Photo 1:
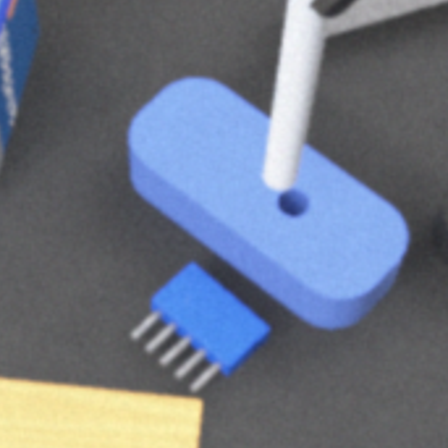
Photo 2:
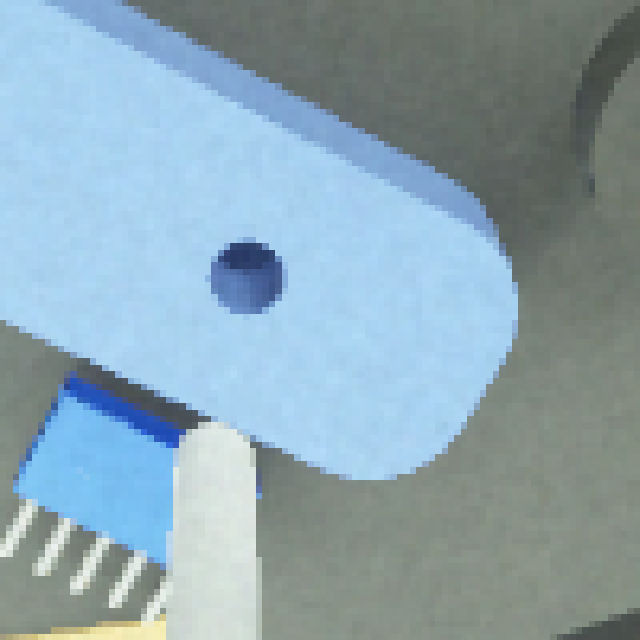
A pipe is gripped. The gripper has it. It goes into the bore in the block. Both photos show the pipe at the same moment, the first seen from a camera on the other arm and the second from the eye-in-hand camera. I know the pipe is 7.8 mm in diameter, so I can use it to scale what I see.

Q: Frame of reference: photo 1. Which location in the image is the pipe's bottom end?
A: (280, 175)
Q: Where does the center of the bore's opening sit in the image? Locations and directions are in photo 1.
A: (293, 203)
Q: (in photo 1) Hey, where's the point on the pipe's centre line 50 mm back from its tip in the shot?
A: (305, 29)
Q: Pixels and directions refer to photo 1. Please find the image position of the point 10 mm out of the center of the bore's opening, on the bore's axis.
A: (297, 180)
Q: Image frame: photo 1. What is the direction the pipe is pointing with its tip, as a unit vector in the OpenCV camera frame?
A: [0.00, 0.41, 0.91]
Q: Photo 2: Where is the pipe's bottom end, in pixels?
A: (214, 460)
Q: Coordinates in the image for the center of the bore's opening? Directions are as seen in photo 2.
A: (247, 278)
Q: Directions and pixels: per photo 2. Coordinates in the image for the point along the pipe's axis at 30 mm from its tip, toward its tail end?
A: (213, 617)
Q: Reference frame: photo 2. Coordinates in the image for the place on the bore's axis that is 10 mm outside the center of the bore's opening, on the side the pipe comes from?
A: (248, 313)
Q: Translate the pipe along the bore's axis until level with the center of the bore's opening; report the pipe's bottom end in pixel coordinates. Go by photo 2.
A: (215, 362)
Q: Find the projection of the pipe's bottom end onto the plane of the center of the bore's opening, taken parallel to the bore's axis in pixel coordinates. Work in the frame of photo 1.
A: (271, 231)
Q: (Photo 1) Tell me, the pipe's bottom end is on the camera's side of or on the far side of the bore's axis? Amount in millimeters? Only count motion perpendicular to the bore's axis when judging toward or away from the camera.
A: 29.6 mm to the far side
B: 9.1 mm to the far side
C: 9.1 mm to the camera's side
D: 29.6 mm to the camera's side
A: C
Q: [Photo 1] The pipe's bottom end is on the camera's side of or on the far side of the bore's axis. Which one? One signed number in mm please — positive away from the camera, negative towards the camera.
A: -9.1
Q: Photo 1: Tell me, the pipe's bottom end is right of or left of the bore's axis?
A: left
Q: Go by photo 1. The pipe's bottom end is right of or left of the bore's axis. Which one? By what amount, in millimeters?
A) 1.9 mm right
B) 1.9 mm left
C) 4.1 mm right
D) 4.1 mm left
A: D
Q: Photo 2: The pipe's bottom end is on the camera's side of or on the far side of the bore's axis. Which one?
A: far side
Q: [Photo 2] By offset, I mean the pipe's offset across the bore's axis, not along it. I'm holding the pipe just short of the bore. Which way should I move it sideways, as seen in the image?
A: Right.
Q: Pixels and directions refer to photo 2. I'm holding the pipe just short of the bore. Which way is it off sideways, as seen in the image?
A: Left.
